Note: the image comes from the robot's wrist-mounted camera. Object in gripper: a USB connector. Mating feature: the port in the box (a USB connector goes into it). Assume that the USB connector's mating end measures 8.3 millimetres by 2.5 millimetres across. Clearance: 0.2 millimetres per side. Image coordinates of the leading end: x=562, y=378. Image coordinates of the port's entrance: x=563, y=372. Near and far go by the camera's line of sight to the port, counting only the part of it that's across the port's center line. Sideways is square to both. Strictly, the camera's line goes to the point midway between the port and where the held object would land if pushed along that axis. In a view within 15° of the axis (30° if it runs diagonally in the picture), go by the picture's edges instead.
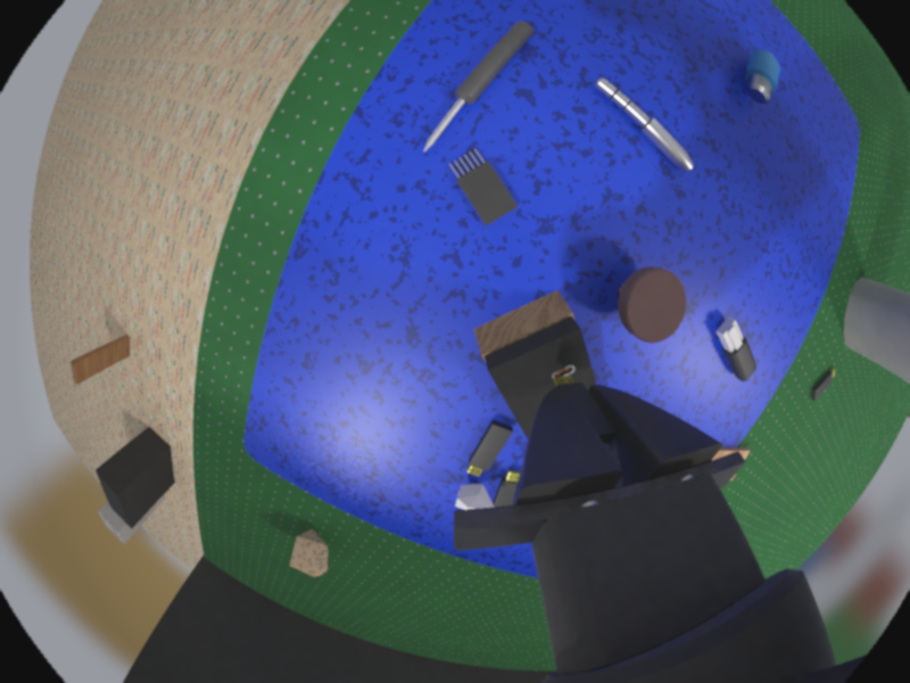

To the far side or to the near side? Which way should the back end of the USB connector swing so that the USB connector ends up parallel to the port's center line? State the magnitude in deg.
1° to the far side
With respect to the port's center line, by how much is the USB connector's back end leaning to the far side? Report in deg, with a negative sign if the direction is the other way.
-1
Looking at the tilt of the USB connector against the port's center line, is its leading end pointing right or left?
left
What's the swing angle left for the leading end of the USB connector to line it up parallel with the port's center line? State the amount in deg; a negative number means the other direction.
-4
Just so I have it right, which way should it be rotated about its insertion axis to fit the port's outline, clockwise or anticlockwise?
Anticlockwise
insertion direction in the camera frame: [-0.06, -0.54, 0.84]
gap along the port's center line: 2.3 mm
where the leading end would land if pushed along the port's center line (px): x=560, y=374
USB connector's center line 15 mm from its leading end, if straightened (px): x=573, y=401
